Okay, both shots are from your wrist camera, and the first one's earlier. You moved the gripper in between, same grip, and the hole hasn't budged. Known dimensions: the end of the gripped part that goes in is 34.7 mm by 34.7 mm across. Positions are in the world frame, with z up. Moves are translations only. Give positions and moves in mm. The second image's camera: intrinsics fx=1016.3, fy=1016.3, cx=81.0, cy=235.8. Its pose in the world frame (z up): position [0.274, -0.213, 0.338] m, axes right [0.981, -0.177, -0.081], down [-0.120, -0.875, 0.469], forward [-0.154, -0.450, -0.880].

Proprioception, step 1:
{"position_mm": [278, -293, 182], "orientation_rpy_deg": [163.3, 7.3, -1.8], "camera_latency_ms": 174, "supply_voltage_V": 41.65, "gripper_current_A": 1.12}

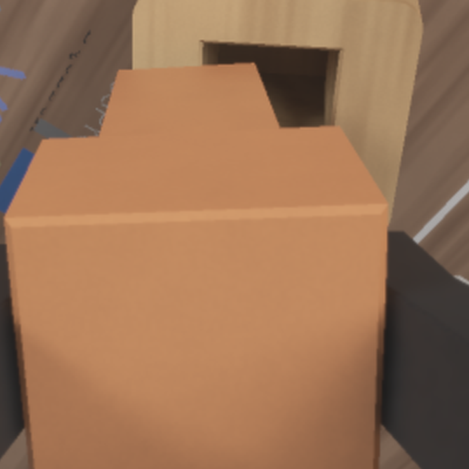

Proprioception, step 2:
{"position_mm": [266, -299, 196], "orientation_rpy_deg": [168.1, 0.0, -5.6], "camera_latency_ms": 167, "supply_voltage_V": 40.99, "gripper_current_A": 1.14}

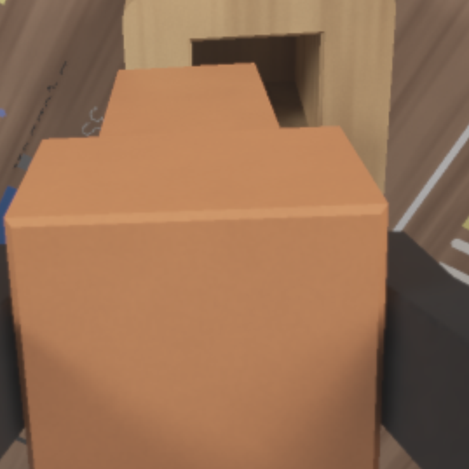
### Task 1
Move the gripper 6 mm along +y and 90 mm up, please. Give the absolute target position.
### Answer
[266, -293, 286]
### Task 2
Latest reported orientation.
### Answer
[168.1, 0.0, -5.6]
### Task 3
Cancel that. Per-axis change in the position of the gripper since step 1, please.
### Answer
[-12, -6, 14]
